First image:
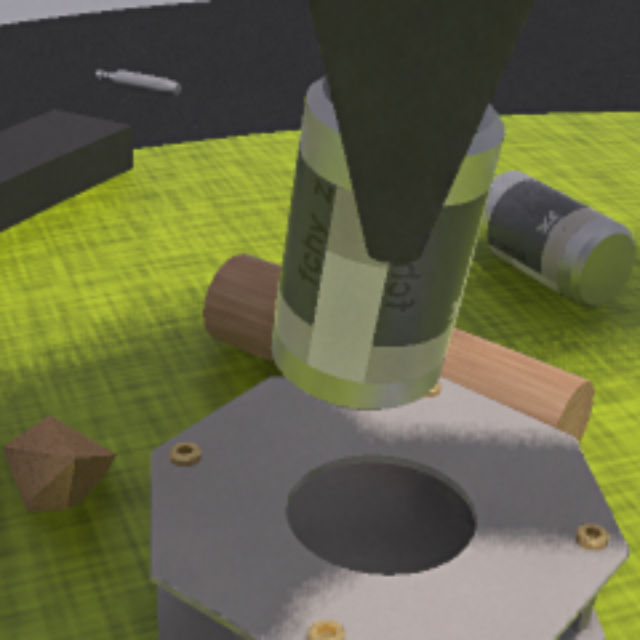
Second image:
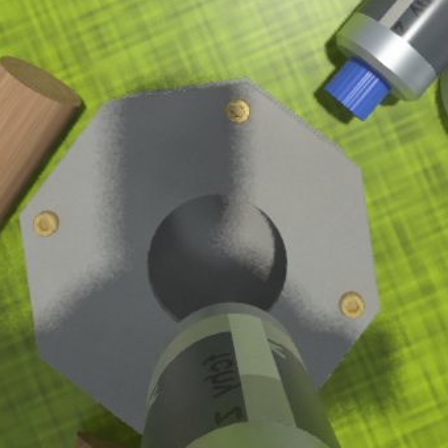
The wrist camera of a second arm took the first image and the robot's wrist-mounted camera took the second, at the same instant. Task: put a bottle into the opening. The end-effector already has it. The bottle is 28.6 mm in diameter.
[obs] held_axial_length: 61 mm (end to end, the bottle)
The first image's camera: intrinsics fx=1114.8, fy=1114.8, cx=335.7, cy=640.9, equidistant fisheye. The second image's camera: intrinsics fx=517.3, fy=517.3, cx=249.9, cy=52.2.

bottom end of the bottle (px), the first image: (355, 362)
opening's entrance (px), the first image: (381, 511)
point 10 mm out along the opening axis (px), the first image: (385, 468)
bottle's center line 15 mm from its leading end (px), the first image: (369, 289)
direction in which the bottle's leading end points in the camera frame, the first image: [-0.14, 0.60, 0.78]
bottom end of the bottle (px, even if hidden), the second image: (226, 376)
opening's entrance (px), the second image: (217, 264)
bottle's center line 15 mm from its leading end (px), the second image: (233, 424)
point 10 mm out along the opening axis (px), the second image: (214, 282)
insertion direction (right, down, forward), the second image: [0.00, 0.00, 1.00]
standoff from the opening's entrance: 34.8 mm
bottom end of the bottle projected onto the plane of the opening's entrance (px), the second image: (232, 292)
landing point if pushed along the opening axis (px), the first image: (344, 522)
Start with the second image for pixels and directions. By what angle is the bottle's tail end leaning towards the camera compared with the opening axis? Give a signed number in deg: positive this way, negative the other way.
6
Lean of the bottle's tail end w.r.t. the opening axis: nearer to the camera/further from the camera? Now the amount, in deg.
6° nearer
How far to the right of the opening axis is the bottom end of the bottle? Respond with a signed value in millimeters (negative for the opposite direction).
4.7
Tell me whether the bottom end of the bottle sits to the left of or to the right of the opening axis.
right
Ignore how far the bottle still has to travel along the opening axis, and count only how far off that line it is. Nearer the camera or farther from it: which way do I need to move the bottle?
Nearer the camera.
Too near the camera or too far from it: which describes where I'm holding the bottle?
Too far from it.
